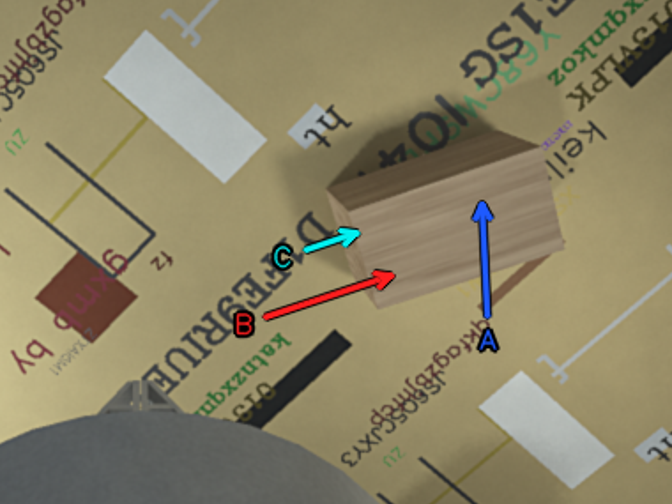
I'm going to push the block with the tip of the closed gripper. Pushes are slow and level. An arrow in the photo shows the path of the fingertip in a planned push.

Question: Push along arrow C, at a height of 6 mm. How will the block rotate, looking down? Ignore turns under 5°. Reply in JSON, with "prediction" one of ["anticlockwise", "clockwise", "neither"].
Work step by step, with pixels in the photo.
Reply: The push goes from (306, 249) to (356, 233).
In the photo, it goes mostly right.
The center of mass is at (439, 217). Projected to the push's height, it's at (429, 210).
The push's line passes through the center of mass.
Pushing right, through the center of mass, slides it with almost no turn.
Answer: {"prediction": "neither"}
